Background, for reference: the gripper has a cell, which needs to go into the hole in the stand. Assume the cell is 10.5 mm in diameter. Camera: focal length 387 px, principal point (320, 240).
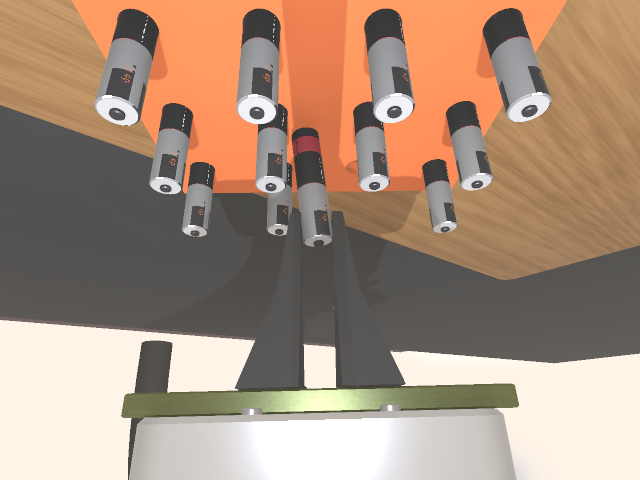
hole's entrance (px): (357, 167)
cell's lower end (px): (304, 135)
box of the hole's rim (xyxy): [345, 160, 369, 174]
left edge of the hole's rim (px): (345, 167)
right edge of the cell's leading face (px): (317, 133)
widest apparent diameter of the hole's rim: 24 px
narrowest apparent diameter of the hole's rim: 14 px
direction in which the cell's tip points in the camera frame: [-0.12, -0.93, 0.35]
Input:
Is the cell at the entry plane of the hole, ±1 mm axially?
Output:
no
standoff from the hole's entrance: 3.7 mm
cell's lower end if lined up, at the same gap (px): (358, 174)
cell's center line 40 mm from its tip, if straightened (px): (305, 228)
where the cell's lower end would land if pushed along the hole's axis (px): (304, 127)
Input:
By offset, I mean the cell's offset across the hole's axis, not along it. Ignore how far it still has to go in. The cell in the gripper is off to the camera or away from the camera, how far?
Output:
To the camera, 28.6 mm.
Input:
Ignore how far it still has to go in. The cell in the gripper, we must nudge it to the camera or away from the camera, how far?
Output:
Away from the camera, 28.6 mm.
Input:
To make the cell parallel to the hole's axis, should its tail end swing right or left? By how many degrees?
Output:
left, 5°
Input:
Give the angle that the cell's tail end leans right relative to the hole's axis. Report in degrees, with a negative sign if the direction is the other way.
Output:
5
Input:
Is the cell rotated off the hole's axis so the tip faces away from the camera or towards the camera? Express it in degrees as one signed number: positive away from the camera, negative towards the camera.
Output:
-4
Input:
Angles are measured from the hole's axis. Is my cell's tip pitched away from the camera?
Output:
No.
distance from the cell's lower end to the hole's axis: 35.7 mm
